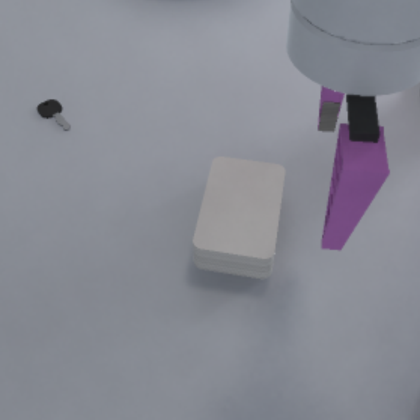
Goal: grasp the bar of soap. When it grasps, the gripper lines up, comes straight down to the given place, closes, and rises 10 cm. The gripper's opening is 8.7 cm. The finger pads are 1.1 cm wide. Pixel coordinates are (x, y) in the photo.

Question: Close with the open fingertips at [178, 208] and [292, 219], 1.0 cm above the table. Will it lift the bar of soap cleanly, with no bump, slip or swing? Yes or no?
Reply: Yes
